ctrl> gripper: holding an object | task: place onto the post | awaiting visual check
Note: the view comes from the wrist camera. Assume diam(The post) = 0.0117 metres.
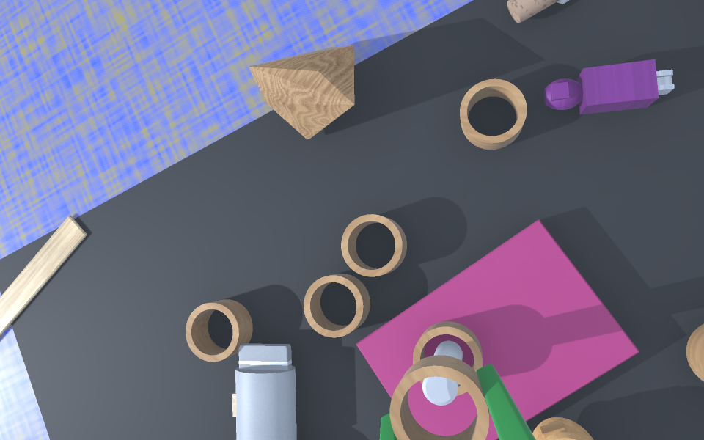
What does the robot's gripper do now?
It's lined up and straight, so slide it straight on.

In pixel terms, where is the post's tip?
(439, 388)

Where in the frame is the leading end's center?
(442, 400)

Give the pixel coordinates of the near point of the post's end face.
(443, 375)

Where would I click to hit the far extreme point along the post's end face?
(436, 402)

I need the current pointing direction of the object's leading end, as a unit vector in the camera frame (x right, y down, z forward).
[0.24, 0.06, 0.97]

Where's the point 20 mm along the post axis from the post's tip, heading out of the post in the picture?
(434, 406)

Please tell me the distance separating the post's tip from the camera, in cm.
18.7 cm

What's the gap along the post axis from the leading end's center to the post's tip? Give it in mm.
8.0 mm

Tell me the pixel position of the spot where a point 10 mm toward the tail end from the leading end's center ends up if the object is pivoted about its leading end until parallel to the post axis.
(440, 409)

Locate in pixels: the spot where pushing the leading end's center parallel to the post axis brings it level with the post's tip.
(444, 393)
